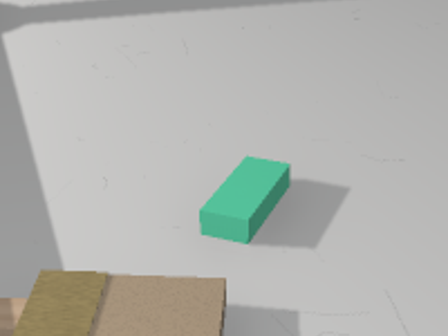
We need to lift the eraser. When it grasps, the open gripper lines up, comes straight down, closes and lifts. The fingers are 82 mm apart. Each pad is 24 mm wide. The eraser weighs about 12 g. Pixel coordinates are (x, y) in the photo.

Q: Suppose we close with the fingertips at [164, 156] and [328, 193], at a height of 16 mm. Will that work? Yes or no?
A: No
